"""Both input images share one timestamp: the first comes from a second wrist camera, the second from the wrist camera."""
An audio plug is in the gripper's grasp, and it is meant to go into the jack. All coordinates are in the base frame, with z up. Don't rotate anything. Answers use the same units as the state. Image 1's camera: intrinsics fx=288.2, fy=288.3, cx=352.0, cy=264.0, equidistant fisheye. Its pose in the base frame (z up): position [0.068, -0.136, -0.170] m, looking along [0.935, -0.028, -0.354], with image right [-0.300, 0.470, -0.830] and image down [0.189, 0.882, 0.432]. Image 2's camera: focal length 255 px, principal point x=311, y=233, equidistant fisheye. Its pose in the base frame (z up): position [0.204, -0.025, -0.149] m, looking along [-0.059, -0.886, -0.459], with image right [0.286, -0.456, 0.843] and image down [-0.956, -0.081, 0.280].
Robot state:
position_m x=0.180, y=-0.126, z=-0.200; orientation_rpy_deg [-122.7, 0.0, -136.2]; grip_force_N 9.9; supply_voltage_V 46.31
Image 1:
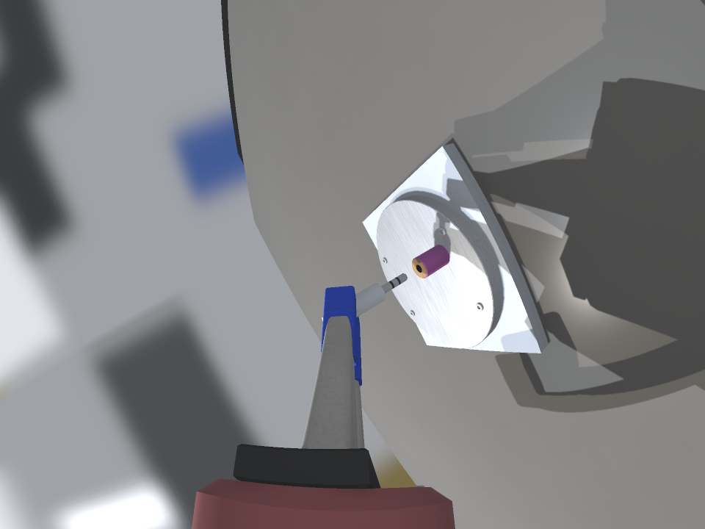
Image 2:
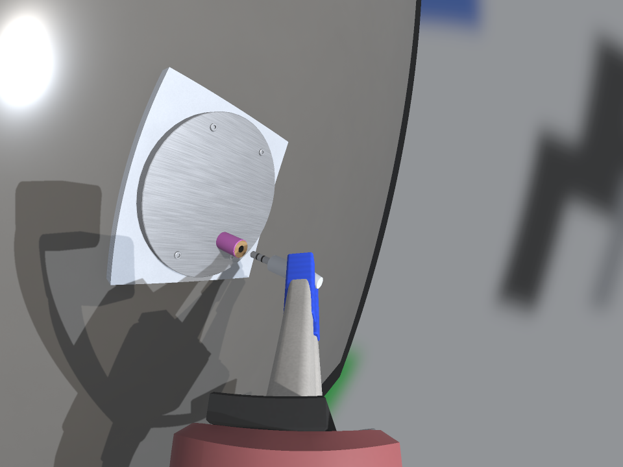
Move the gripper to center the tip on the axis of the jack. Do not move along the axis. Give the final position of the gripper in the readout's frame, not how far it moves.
x=0.180, y=-0.126, z=-0.200

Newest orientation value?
[-122.7, 0.0, -136.2]

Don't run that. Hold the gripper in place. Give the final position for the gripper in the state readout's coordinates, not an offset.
x=0.180, y=-0.126, z=-0.200
